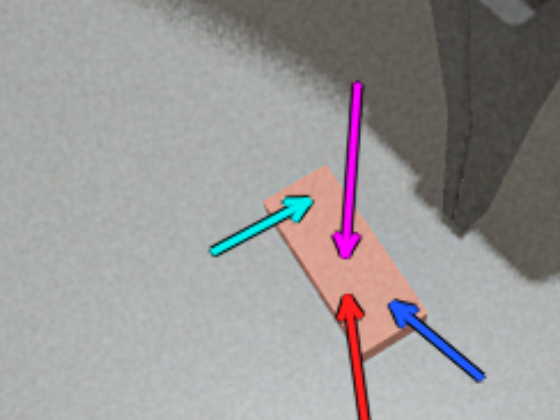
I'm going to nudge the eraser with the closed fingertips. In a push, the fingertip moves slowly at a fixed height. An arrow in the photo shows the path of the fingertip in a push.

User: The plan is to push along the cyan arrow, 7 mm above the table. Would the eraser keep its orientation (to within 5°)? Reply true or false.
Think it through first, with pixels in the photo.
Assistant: The push goes from [214, 251] to [307, 201].
In the photo, it goes mostly right.
The center of mass is at [344, 263].
The push's line passes above the center of mass.
Pushing right, above the center of mass, turns it clockwise.
Answer: false
